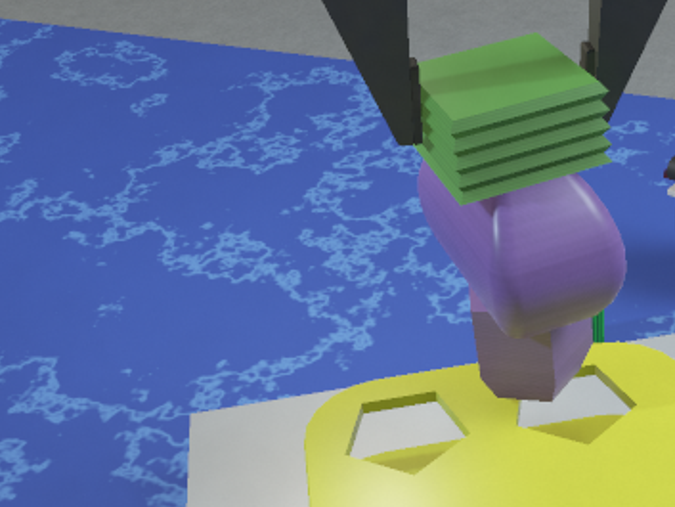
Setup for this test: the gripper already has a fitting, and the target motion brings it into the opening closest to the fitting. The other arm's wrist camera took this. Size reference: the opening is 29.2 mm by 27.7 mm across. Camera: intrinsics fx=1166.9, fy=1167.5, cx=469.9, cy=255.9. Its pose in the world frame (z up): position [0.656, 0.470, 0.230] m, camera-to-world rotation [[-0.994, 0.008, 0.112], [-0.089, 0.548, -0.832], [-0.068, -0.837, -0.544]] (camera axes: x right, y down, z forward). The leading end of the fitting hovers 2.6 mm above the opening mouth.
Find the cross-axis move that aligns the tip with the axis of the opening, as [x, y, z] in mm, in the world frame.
[-9.4, 6.5, 0.0]
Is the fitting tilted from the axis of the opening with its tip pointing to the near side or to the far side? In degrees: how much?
1° to the near side
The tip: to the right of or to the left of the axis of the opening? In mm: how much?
9 mm left
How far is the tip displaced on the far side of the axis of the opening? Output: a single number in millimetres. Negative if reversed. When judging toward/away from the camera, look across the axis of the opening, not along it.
+7
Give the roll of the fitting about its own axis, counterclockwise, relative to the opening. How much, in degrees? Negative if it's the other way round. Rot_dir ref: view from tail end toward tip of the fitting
+10
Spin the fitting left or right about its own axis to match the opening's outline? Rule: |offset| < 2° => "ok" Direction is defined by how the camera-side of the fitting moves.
left
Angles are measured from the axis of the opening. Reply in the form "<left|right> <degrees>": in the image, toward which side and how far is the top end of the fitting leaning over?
left 3
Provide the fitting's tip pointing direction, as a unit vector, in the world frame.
[-0.05, 0.01, -1.00]
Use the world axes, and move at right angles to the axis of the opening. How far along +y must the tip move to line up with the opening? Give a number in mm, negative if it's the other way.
+6
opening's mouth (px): (571, 402)
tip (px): (533, 376)
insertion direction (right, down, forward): [0.07, 0.84, 0.54]
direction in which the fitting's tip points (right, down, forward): [0.12, 0.84, 0.53]
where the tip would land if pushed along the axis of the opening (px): (533, 384)
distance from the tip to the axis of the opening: 11 mm
